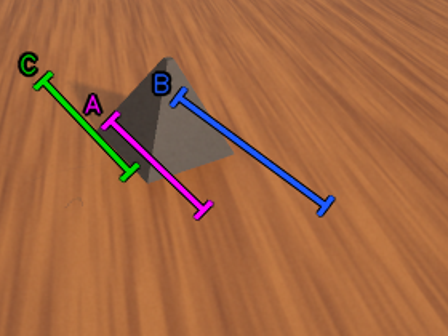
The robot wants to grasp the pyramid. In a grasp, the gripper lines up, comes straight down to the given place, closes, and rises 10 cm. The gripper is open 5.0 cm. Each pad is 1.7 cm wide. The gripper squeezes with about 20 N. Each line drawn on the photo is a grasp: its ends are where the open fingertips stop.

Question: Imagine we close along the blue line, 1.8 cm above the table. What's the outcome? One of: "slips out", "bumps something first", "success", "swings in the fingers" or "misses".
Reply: bumps something first
